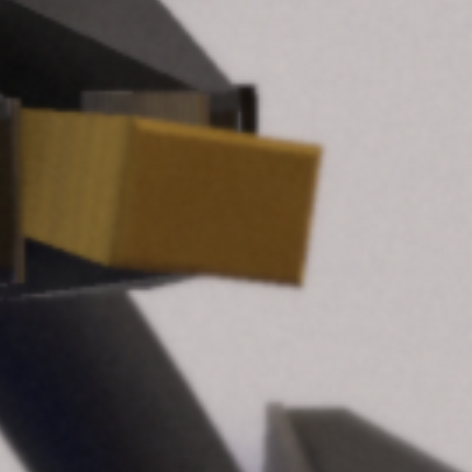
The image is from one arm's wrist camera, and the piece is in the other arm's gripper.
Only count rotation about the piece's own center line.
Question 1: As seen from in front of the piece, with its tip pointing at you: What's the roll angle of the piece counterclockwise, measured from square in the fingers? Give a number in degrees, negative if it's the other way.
-10
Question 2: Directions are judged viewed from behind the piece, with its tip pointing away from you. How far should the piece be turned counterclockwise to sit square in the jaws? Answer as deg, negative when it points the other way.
-10
